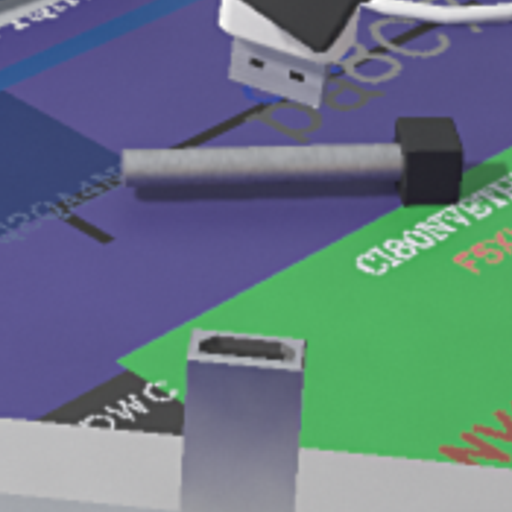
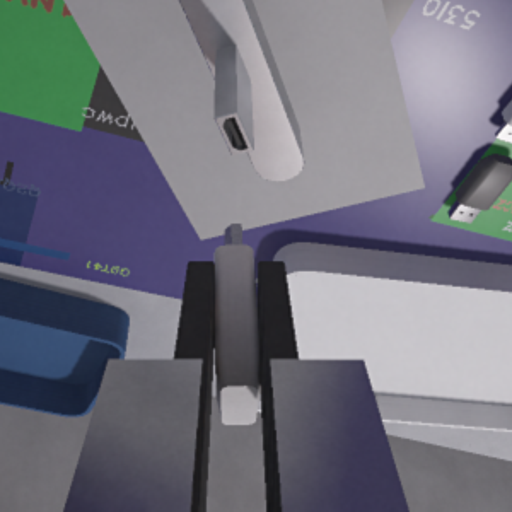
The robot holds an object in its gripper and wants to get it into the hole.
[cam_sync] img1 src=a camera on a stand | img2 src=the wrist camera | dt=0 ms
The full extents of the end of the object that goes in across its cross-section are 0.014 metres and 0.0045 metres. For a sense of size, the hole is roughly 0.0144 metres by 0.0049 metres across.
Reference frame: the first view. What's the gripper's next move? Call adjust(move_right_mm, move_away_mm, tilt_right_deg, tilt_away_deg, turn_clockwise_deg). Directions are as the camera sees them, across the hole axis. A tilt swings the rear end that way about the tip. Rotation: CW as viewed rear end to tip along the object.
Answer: adjust(-2.4, 0.2, -3, 3, -19)
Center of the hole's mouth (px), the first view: [247, 347]
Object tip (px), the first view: [279, 87]
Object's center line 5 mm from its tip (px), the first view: [283, 58]
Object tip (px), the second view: [233, 242]
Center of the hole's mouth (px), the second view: [234, 134]
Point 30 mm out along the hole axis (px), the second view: [235, 204]
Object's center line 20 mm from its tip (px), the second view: [235, 305]
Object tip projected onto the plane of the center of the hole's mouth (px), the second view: [232, 129]
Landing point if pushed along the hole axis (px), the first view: [263, 349]
